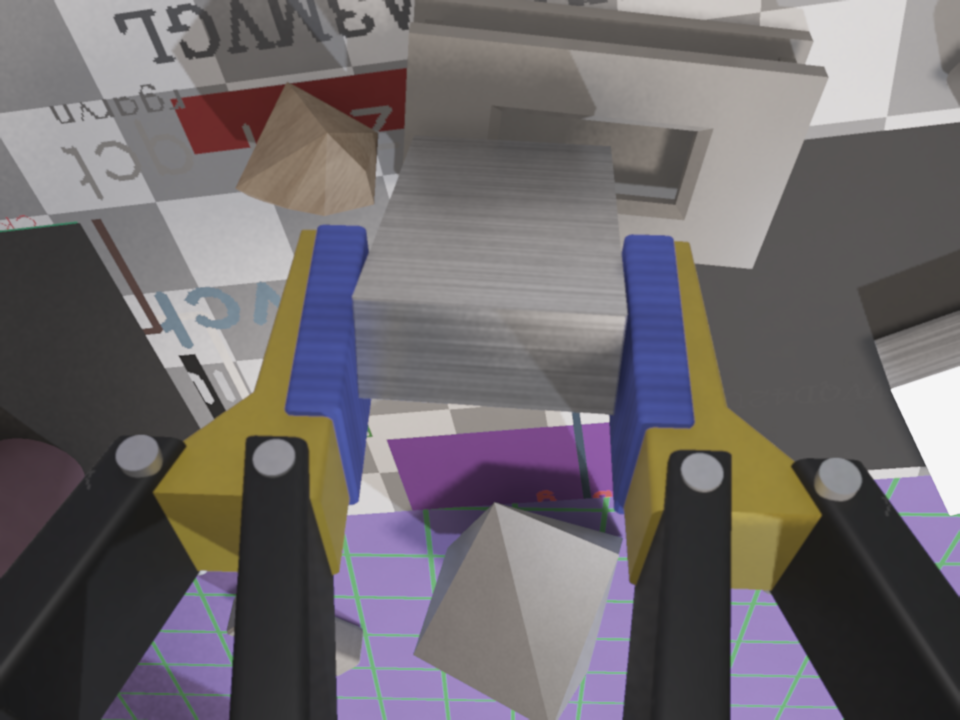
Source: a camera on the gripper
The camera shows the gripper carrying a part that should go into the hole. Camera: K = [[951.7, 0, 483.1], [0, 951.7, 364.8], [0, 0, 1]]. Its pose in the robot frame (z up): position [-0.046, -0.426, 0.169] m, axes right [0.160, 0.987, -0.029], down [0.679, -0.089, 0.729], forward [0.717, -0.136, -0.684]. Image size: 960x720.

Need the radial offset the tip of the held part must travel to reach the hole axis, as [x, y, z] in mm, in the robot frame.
[2.0, 14.5, 0.0]
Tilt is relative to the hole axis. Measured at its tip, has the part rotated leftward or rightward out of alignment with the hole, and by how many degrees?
Rightward, 2°
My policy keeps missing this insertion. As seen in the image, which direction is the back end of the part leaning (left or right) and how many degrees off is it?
Left, 2 degrees
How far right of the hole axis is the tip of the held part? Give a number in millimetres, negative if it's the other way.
-14.6
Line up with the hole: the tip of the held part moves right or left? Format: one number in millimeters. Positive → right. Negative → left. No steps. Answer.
14.6
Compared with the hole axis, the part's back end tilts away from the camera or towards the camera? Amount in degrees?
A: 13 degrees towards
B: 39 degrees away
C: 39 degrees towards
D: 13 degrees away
A
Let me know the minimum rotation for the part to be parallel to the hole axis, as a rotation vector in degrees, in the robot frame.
[-1, 13, 0]
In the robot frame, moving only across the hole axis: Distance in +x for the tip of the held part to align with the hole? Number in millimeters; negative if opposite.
2.0
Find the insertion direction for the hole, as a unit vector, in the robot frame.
[0.00, 0.00, -1.00]
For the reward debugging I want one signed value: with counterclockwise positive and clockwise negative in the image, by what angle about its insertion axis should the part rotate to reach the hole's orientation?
-5°
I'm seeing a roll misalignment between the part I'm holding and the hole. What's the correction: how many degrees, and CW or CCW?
5° CW
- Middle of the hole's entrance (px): (592, 165)
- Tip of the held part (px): (510, 182)
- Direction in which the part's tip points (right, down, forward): [0.08, -0.55, 0.83]
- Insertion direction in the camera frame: [0.03, -0.73, 0.68]
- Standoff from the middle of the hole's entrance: 4.8 mm
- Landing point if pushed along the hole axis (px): (510, 166)
